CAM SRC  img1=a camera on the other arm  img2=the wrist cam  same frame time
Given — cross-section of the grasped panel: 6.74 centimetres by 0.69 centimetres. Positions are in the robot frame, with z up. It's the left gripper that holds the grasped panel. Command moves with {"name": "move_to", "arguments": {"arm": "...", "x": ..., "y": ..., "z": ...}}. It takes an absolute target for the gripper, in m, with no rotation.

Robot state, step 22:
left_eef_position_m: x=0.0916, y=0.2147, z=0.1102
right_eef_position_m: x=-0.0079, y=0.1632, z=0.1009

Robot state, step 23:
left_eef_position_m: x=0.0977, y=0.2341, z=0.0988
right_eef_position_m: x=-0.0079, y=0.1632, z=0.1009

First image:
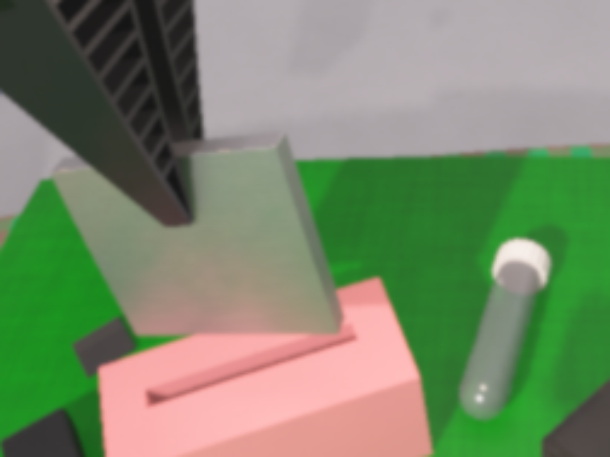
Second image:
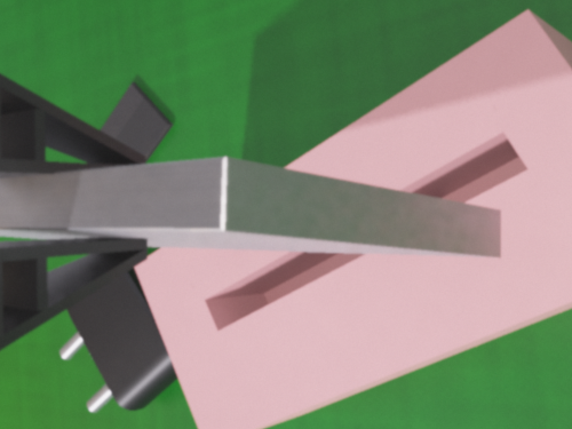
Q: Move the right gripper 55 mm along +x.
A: {"name": "move_to", "arguments": {"arm": "right", "x": 0.0471, "y": 0.1632, "z": 0.1009}}
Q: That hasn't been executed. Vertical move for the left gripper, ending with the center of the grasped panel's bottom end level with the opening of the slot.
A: {"name": "move_to", "arguments": {"arm": "left", "x": 0.0977, "y": 0.2341, "z": 0.0842}}
